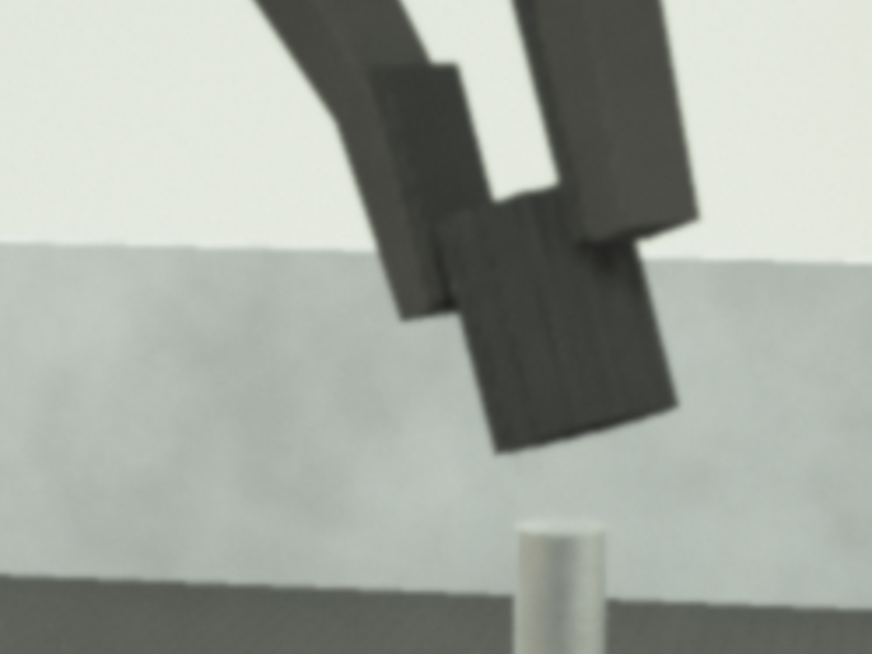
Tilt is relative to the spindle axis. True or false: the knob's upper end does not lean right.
true

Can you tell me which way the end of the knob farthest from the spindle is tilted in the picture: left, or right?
Left

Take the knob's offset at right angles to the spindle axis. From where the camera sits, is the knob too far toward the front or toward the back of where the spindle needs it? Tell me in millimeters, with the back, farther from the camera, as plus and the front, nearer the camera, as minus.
+3.8 mm

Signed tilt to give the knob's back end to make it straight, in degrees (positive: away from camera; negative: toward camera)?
-12°

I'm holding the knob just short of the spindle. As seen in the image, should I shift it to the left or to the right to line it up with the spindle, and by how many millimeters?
To the left, 2.2 mm

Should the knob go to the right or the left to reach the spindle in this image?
The left
